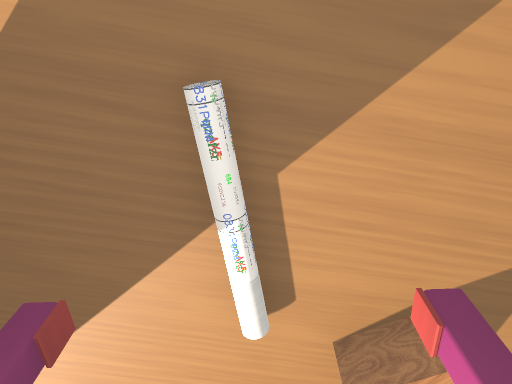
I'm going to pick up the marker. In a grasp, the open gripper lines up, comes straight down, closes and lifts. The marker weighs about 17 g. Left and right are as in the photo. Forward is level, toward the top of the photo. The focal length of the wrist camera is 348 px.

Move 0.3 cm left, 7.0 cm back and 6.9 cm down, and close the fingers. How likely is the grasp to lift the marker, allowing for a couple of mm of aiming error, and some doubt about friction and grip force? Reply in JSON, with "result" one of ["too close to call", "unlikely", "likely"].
{"result": "too close to call"}
